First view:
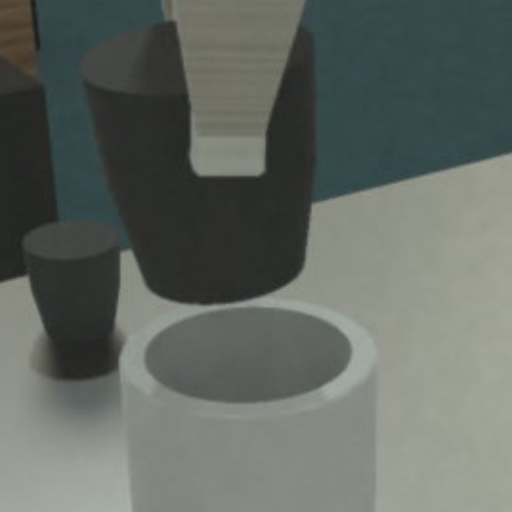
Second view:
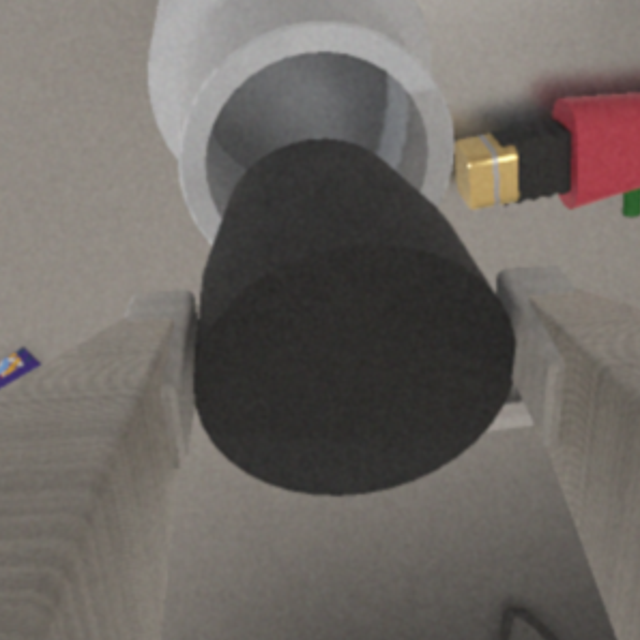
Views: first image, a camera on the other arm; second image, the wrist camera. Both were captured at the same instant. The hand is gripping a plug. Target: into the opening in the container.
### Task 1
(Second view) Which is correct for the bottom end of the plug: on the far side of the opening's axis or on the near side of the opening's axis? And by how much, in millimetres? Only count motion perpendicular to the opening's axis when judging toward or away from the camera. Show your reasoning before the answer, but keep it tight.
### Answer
The second view: leading end at [316, 225], opening at [317, 165]
The first view: leading end at [224, 268], opening at [248, 352]
Let g be the gap along the axis, d the offset away from the second view's camera, and s the offset to the right in the second view
s ≈ -2.1 mm
In the second view it looks 6.4 mm out along the axis: 0.38 g + 0.92 d + 0.02 s = 6.4
In the first view it looks 11.1 mm out along the axis: 0.89 g - 0.14 d - 0.43 s = 11.1
Solving: g = 11.8 mm, d = 2.1 mm
Answer: Far side, 2.1 mm
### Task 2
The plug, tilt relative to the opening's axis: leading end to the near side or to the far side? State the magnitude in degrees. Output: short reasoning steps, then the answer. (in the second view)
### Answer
If it were straight, the plug would be seen about 26° from end-on
It's seen about 30° from end-on
Its tail end leans 30 - 26 = 4° to the far side, so its leading end points to the near side
Answer: Near side, 4°
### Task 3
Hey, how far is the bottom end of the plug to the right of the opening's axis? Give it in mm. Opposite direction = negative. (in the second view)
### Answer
-2.1
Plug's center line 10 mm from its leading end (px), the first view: [215, 196]
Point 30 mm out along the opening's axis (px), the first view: [239, 136]
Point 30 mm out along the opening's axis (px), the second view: [353, 280]
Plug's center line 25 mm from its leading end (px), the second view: [349, 359]
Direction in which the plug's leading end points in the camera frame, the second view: [-0.08, -0.59, 0.80]
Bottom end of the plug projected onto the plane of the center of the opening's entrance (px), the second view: [305, 185]
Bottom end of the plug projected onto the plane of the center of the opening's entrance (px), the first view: [227, 348]
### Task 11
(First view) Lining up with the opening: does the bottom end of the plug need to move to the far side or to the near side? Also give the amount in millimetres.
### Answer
Near side, 1.4 mm
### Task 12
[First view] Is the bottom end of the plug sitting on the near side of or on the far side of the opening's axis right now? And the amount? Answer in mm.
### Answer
Far side, 1.4 mm
